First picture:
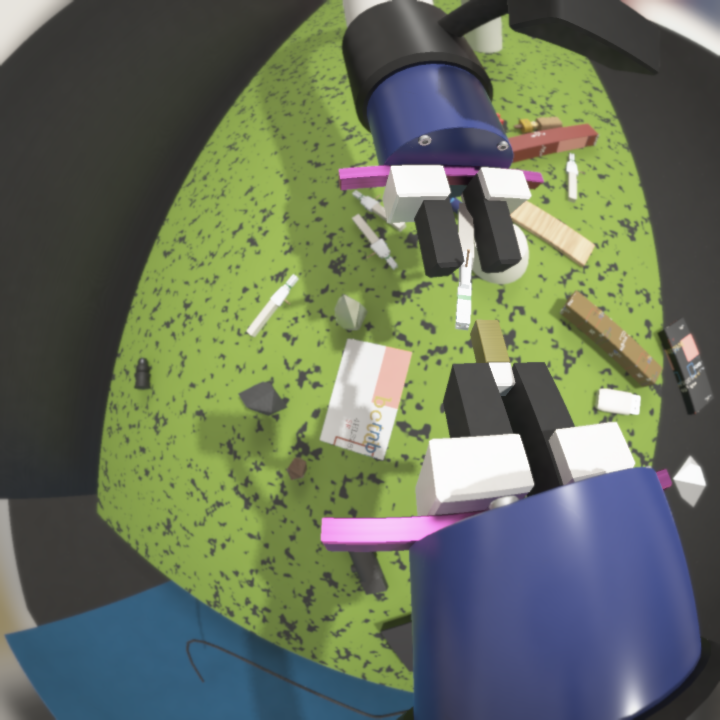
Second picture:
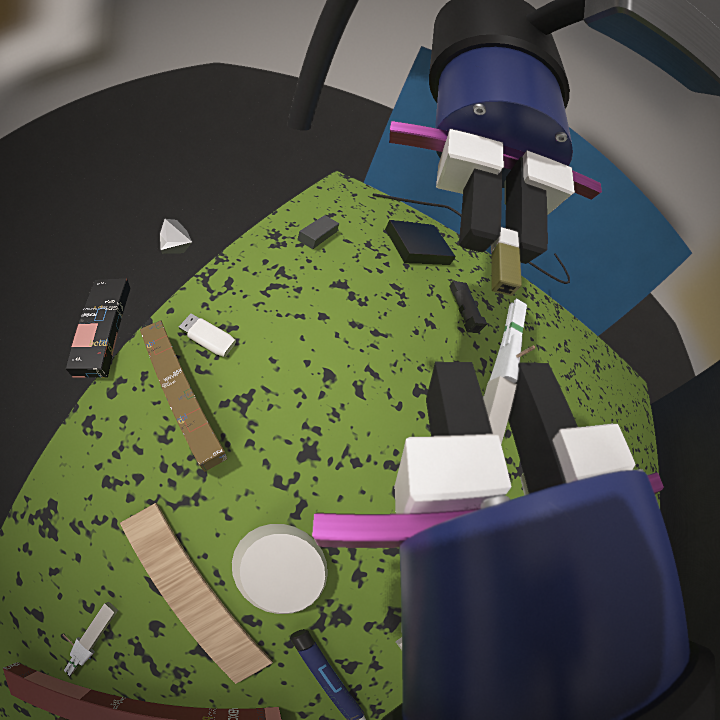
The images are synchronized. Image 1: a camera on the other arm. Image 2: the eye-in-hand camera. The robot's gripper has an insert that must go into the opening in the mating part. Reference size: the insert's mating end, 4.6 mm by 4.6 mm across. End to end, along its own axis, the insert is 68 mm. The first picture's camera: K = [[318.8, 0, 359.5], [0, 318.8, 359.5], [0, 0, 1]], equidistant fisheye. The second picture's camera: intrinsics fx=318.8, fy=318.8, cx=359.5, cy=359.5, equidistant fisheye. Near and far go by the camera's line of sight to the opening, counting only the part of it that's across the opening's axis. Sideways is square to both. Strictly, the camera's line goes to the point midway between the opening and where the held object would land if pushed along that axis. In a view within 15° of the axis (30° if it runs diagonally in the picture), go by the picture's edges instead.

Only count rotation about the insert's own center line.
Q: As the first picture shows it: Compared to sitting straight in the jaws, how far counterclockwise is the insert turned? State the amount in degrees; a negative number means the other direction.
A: +9
